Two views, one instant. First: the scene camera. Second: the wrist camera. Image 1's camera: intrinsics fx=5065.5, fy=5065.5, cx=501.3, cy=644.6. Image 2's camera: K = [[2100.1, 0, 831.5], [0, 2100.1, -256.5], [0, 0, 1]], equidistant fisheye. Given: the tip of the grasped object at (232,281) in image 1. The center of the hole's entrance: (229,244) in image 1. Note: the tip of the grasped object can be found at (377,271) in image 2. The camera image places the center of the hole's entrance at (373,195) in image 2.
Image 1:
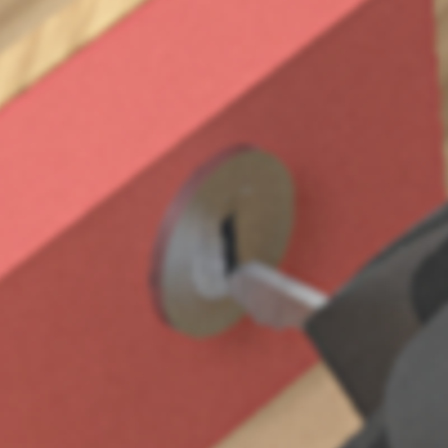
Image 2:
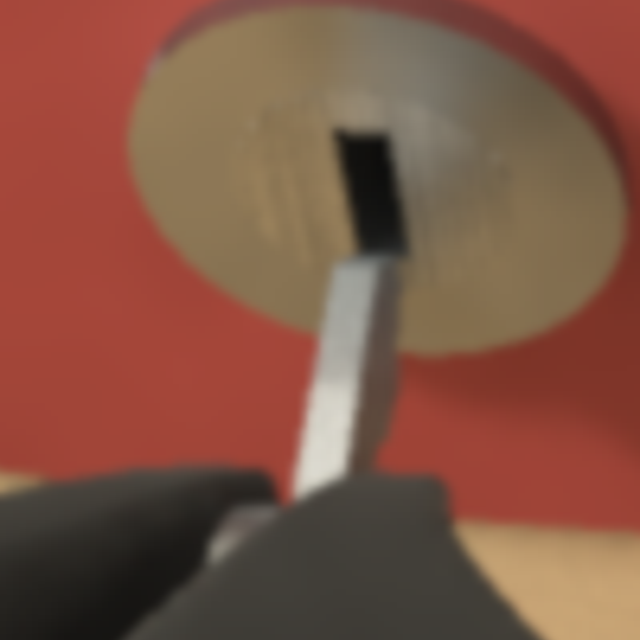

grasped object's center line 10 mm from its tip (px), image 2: (352,430)
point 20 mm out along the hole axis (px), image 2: (294,523)
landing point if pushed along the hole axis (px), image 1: (230,280)
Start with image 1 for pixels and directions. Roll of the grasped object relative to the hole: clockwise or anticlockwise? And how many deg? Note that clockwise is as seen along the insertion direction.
anticlockwise, 2°
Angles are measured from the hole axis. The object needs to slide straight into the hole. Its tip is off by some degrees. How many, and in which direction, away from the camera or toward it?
4 degrees, toward the camera.
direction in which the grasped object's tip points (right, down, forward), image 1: [-0.81, -0.42, 0.42]
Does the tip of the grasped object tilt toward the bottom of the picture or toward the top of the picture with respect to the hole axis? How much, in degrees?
0°
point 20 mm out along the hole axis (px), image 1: (349,303)
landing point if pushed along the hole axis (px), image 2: (378,267)
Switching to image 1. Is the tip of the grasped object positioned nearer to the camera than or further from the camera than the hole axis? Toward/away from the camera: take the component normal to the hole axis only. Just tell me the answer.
further
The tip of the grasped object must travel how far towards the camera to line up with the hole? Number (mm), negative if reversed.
3.9
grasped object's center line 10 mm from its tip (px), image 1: (293,312)
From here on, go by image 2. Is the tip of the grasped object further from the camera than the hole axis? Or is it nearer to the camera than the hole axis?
further
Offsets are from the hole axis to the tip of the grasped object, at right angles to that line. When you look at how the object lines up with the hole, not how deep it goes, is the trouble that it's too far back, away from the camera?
Yes
